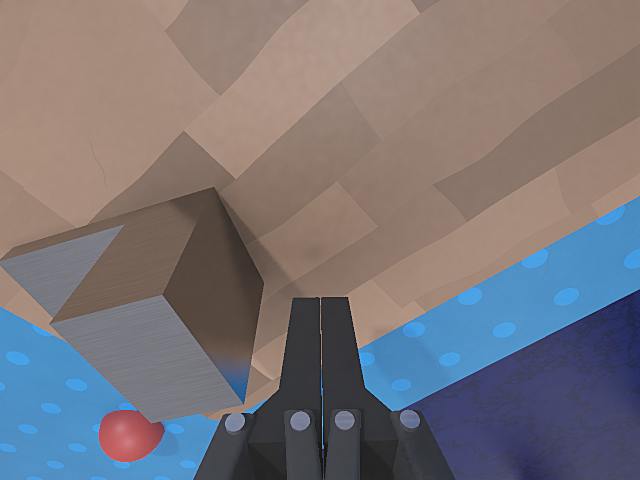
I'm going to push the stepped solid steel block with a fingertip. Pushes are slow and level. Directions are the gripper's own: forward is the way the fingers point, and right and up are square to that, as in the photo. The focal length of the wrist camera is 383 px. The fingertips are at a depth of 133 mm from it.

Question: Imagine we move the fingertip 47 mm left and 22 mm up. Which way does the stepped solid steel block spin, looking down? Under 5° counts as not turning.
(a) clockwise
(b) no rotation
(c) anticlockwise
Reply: c

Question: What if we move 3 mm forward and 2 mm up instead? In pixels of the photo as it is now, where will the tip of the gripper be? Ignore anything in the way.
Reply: (320, 310)
